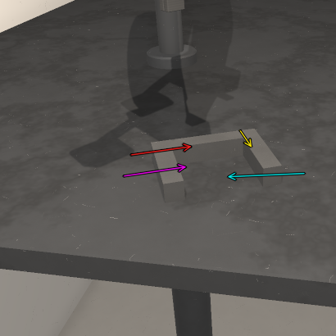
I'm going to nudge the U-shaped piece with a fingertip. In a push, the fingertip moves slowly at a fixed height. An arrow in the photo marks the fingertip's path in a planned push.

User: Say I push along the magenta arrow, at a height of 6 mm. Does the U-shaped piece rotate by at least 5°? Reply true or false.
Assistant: false
